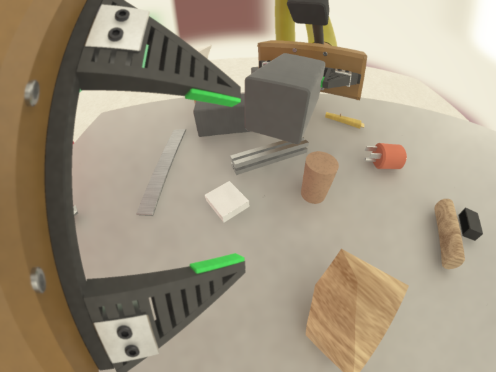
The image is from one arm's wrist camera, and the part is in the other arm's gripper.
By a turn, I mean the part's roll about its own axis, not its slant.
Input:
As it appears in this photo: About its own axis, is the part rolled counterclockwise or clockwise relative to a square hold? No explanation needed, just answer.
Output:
clockwise

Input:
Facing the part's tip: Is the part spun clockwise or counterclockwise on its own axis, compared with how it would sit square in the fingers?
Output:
clockwise

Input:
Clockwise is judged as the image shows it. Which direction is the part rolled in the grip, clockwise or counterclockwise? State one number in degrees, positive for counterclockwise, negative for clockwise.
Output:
-6

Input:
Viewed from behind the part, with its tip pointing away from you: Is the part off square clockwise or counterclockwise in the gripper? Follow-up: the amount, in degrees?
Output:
counterclockwise, 6°
